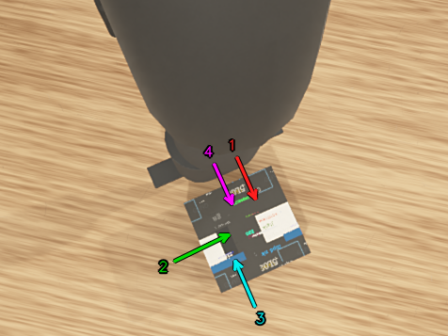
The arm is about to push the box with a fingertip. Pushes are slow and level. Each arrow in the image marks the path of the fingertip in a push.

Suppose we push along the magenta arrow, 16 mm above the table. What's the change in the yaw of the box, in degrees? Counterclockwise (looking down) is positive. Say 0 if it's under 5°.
0
